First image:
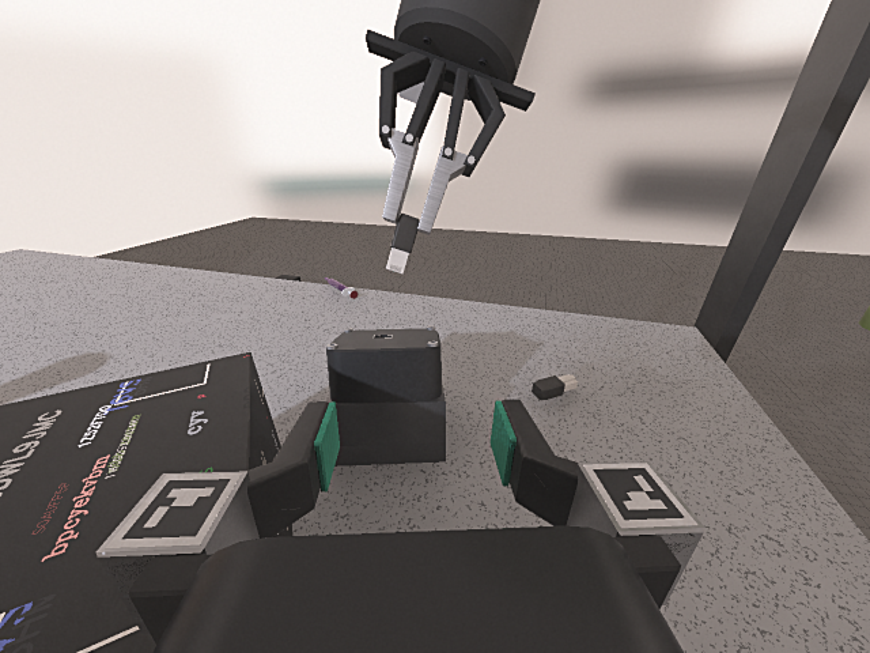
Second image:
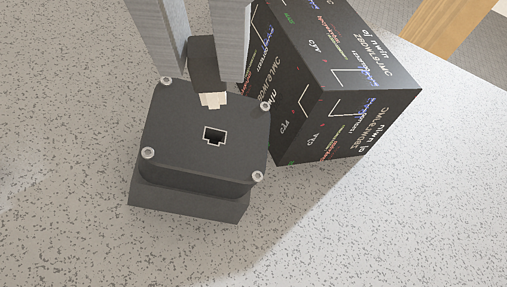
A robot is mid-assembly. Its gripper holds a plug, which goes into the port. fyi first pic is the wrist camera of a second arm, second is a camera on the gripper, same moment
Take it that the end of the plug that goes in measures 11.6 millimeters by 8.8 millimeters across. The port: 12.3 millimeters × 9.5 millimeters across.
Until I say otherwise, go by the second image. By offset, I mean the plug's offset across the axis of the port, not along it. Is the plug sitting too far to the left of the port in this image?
Yes
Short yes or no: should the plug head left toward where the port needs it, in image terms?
No
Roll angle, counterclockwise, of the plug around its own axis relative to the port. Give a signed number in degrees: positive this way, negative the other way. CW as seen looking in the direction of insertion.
10
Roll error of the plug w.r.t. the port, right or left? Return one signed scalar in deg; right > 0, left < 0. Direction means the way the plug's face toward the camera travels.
10
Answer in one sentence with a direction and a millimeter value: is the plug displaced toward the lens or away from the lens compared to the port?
It is displaced 6.3 mm toward the lens.
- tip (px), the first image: (394, 271)
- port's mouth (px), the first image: (382, 336)
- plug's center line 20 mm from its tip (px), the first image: (402, 243)
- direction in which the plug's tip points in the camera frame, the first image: [-0.30, 0.94, 0.17]
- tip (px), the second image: (214, 99)
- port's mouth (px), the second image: (215, 135)
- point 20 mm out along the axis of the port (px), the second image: (222, 120)
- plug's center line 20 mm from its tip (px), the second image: (209, 74)
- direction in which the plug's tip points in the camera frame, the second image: [0.01, 0.42, 0.91]
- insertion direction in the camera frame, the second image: [-0.30, 0.39, 0.87]
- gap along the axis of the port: 45.6 mm
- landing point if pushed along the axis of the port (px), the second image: (197, 137)
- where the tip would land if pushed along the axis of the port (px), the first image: (396, 334)
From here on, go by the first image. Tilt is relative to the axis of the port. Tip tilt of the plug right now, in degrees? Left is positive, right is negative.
+18°
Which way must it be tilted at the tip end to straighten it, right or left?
right
